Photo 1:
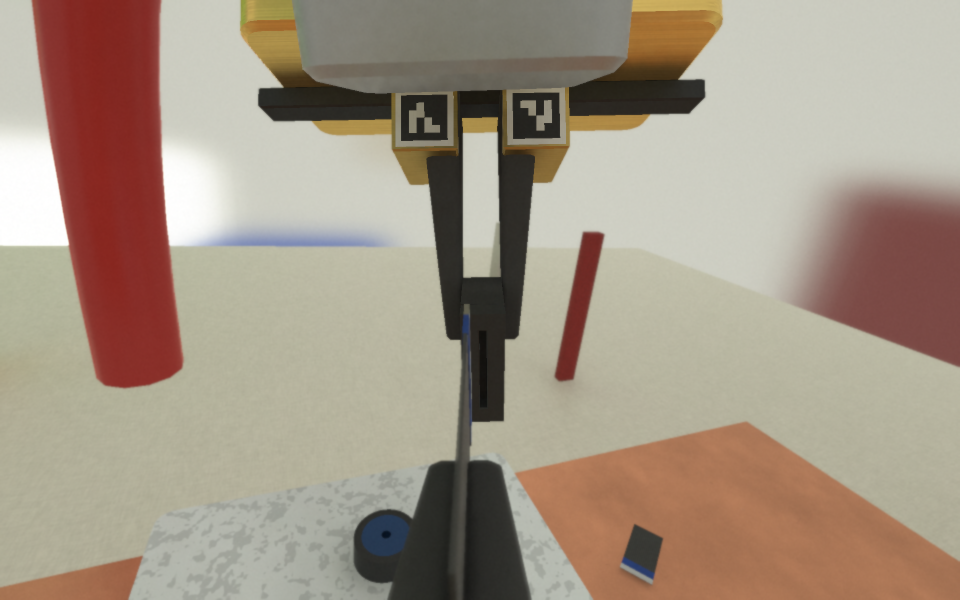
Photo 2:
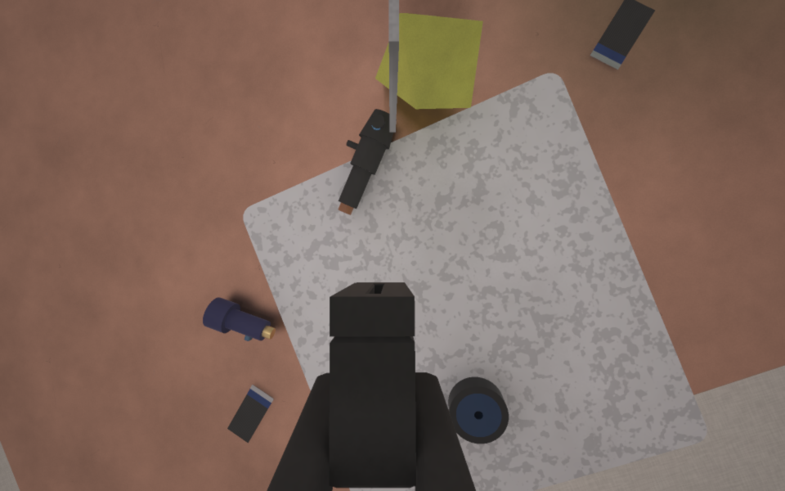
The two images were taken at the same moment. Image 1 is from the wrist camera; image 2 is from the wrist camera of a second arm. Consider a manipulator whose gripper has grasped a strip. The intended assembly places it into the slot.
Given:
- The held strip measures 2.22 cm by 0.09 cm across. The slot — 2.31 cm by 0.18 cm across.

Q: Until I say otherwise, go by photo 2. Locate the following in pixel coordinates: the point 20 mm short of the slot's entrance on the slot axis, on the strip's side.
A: [376, 172]

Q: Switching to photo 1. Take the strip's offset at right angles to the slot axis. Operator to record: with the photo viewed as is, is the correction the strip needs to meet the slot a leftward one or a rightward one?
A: Rightward

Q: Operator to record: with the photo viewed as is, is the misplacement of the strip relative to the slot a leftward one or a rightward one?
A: Leftward

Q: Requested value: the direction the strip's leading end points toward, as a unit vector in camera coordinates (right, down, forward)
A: [0.01, -0.43, 0.90]

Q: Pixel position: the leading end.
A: [468, 359]

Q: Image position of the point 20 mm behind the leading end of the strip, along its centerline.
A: [465, 437]

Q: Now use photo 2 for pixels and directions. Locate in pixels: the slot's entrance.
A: [376, 287]

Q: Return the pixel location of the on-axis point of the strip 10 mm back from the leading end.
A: [392, 17]

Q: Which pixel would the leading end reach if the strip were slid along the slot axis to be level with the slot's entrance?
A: [394, 299]

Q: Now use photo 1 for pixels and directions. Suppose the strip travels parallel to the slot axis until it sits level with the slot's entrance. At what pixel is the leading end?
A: [470, 302]

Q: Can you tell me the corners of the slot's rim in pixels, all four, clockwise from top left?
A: [478, 331], [486, 330], [487, 408], [480, 408]

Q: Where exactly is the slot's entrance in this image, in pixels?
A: [483, 371]

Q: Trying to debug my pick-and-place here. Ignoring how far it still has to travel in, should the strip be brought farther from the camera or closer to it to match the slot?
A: Farther

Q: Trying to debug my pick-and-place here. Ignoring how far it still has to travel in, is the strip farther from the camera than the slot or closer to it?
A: Closer

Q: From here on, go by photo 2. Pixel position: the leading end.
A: [393, 98]
